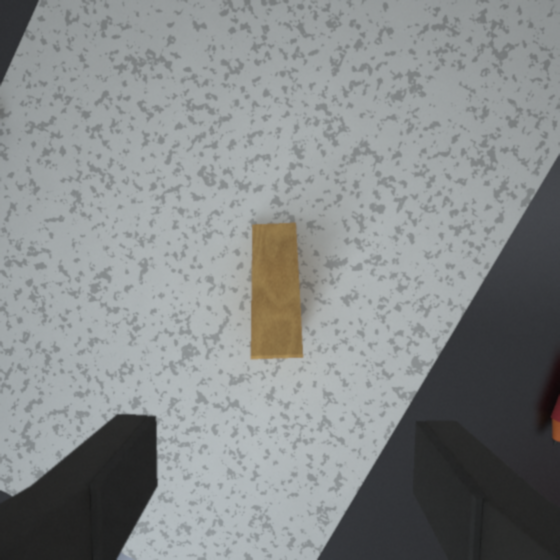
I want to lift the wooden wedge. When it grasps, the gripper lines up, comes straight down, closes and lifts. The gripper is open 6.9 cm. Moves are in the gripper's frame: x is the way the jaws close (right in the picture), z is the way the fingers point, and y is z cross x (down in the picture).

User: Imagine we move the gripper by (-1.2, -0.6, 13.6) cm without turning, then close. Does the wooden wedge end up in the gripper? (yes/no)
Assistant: yes
